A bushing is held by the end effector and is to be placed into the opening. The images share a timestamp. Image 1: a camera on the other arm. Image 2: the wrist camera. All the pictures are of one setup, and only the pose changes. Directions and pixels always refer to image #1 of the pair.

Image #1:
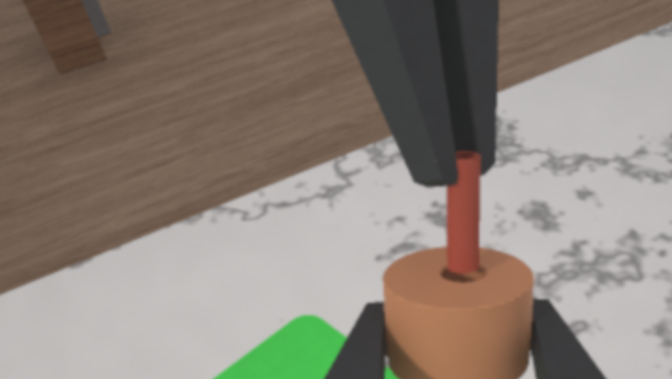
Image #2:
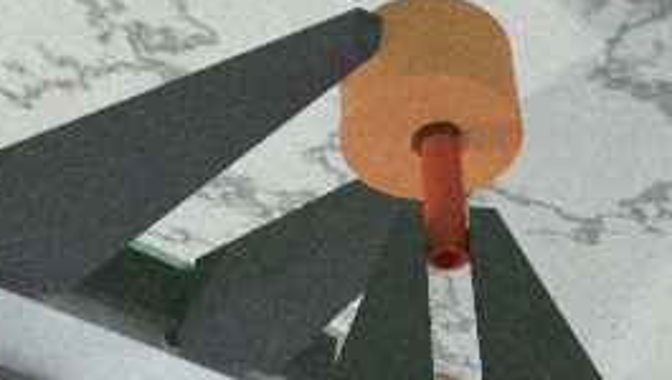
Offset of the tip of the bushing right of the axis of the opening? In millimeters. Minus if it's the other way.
0.0
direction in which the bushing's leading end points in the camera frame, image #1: [0.03, 0.89, 0.45]

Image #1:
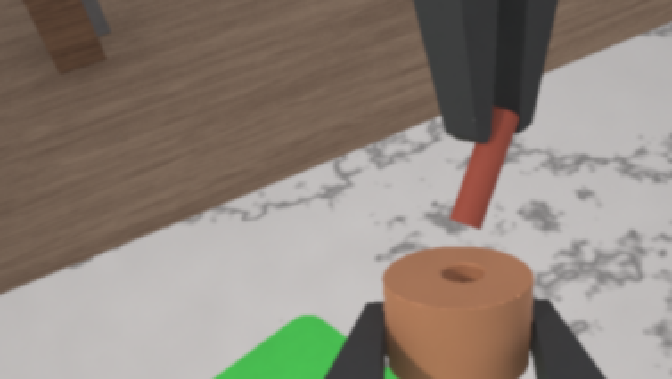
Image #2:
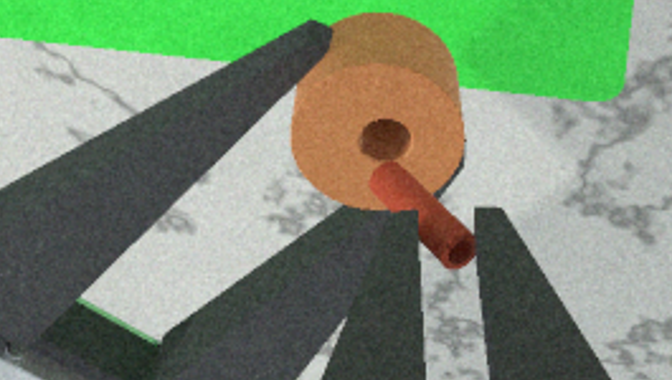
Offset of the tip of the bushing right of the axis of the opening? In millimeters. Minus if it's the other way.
0.4
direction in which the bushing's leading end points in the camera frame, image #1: [-0.32, 0.94, 0.09]

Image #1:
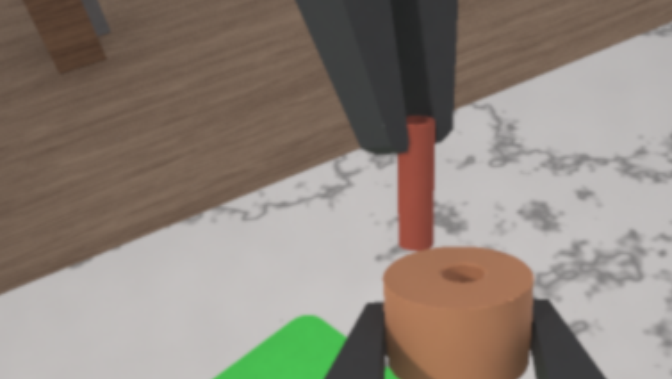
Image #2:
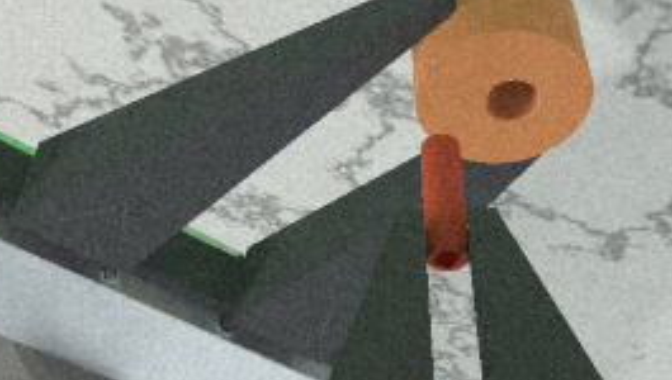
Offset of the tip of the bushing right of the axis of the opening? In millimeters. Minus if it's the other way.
-9.4
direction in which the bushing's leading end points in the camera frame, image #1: [-0.01, 0.88, 0.48]
